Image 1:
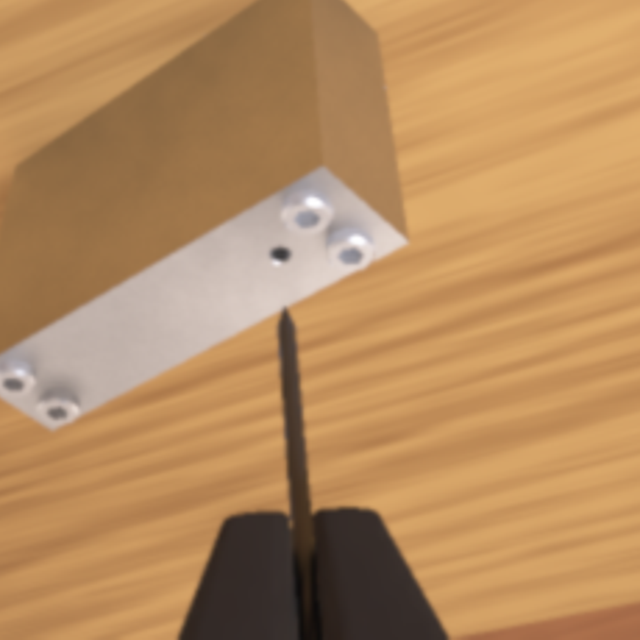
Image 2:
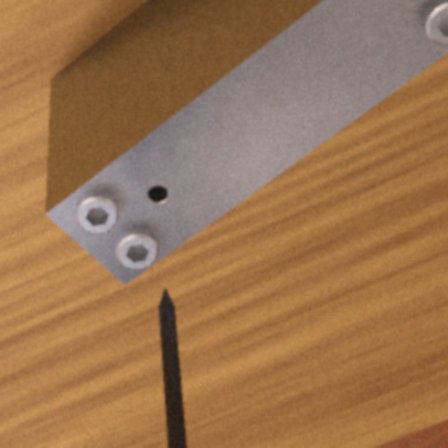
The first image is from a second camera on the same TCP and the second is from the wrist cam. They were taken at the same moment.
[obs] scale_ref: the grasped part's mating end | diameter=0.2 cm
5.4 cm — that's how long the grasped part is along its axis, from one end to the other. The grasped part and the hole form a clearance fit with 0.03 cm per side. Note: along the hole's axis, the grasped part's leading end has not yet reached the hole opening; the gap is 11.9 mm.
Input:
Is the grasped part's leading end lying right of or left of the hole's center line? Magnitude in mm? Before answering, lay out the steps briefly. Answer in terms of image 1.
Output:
Tip at (284, 306), hole at (280, 255)
Gap along the axis ≈ 11.9 mm
Pushed straight in, it lands at (282, 221)
Its miss has a component of 2.6 px right
Scale that way ≈ 8.7 px/mm
Offset = 2.6 / 8.7 = 0.3 mm
=> 0.3 mm right
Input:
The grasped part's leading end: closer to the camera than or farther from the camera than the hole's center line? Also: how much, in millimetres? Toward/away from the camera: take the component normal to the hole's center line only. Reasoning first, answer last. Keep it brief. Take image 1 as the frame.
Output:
Image 1: tip at (284, 306), hole at (280, 255)
Image 2: tip at (165, 289), hole at (157, 194)
Let g be the gap along the axis, d the offset away from image 1's camera, and s the offset to the right in image 1
s ≈ 0.3 mm
In image 1 it looks 5.3 mm out along the axis: 0.75 g + 0.66 d = 5.3
In image 2 it looks 11.3 mm out along the axis: 0.56 g - 0.82 d - 0.07 s = 11.3
Solving: g = 12.0 mm, d = -5.6 mm
=> 5.6 mm closer
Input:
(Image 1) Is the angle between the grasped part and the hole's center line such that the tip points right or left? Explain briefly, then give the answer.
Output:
Tip at (284, 306)
30 mm back along its center line: (305, 576)
If it were straight, that would be at (293, 595)
The difference has a component of 12.7 px right
At about 12.07 px/mm, that's 12.7 / 12.07 = 1.1 mm
Its tail end leans asin(1.1 / 30) = 2° that way, so its tip points left
=> left
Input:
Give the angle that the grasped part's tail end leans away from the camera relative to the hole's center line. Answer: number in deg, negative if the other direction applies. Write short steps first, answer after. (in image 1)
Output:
Tip at (284, 306)
30 mm back along its center line: (305, 576)
If it were straight, that would be at (293, 595)
The difference has a component of 17.2 px closer to the camera
At about 6.09 px/mm, that's 17.2 / 6.09 = 2.8 mm
Its tail end leans asin(2.8 / 30) = 5° that way, so its tip points farther from the camera
=> -5
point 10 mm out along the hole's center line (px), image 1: (282, 325)
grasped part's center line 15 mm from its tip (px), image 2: (173, 390)
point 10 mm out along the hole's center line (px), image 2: (164, 241)
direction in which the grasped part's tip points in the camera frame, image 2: [0.02, -0.50, 0.86]
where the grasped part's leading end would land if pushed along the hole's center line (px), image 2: (157, 230)
